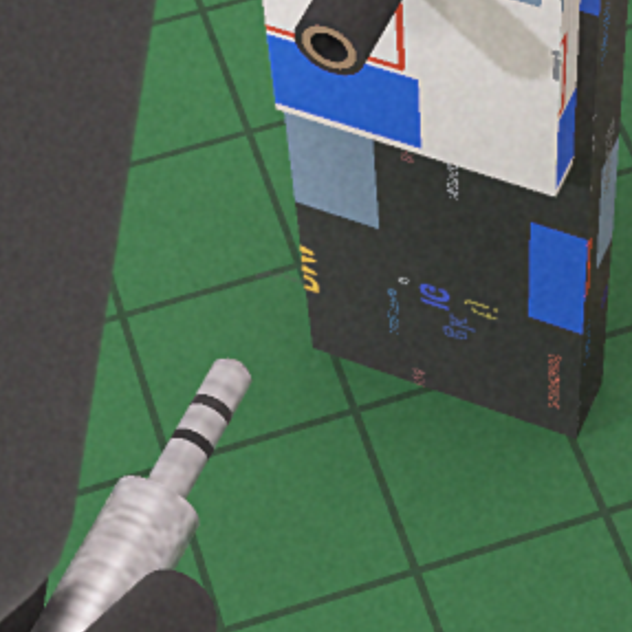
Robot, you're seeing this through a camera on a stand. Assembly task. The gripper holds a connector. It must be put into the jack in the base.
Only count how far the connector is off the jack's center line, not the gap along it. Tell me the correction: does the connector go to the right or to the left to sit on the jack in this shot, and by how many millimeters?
To the left, 7.0 millimeters
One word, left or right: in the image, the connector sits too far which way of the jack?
right
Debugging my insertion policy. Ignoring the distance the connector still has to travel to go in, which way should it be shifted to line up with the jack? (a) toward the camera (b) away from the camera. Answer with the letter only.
b
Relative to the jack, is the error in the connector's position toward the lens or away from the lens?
Toward the lens
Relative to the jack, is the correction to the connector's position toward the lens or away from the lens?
Away from the lens
